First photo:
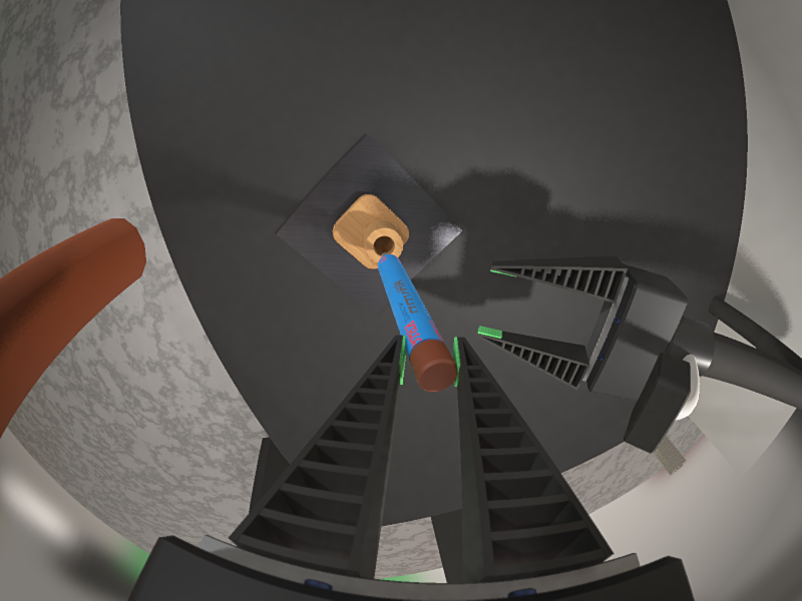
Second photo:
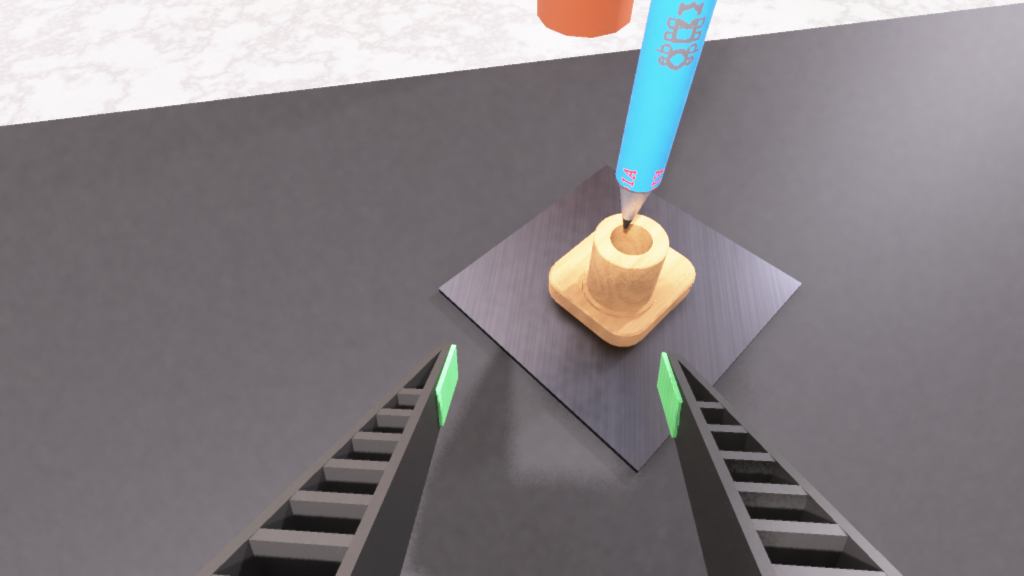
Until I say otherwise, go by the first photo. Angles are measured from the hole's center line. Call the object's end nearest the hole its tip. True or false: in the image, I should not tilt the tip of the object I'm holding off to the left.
True
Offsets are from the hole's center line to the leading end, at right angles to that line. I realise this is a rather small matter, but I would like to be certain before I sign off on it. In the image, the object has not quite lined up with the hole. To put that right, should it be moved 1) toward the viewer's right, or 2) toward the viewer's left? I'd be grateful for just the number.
1
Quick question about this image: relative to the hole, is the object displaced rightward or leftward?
It's displaced leftward.
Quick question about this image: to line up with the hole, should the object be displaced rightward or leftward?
It should be displaced rightward.
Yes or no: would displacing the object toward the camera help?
Yes
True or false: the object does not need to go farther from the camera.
True
